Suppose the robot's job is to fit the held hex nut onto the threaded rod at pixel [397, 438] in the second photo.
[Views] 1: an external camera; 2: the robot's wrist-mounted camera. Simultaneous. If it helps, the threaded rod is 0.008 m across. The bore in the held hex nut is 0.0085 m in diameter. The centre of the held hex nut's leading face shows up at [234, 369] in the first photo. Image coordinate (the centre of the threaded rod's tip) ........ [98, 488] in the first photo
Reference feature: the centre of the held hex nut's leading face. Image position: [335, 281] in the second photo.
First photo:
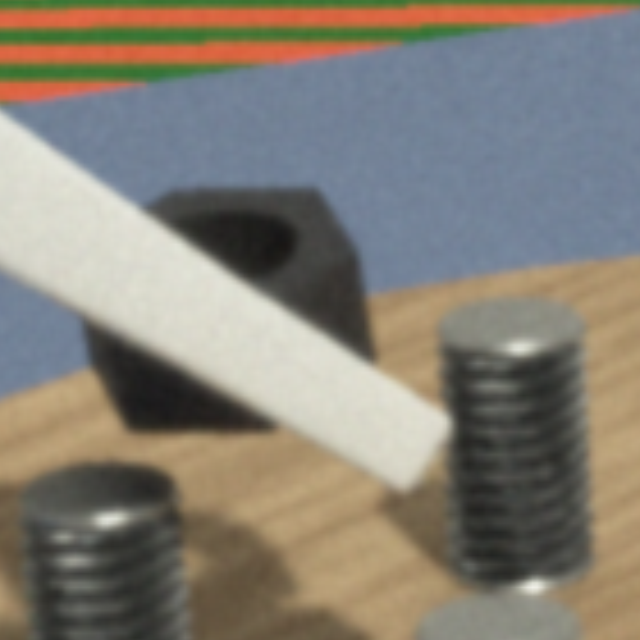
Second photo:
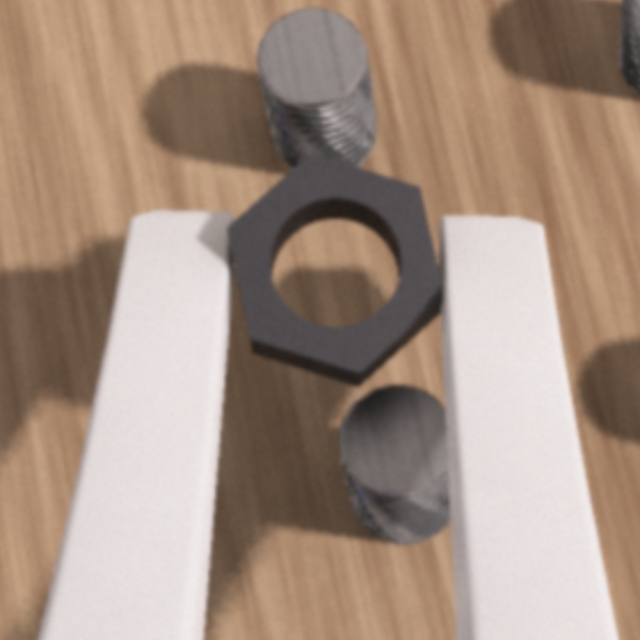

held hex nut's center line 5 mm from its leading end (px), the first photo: [218, 282]
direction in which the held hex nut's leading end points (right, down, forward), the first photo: [0.06, 0.86, 0.51]
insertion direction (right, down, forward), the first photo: [-0.01, 0.93, 0.36]
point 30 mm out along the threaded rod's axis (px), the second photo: [373, 287]
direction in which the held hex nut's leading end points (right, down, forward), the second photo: [-0.04, 0.19, 0.98]
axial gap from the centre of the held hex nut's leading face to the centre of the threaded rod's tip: 2.4 mm
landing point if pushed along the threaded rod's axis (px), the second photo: [337, 292]
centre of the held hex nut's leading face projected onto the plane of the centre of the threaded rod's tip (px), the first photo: [237, 413]

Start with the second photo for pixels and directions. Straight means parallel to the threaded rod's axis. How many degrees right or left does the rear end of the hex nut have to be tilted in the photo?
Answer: 2° left.

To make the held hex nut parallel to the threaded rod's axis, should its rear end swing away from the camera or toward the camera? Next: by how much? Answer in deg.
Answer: away, 10°

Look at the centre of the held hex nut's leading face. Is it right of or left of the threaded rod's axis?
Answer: left

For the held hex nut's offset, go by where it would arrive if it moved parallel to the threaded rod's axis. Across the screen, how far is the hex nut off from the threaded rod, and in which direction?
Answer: 2.2 mm to the left

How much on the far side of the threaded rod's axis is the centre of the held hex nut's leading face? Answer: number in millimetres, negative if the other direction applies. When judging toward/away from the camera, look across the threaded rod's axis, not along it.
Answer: 10.8

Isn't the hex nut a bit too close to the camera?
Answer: No
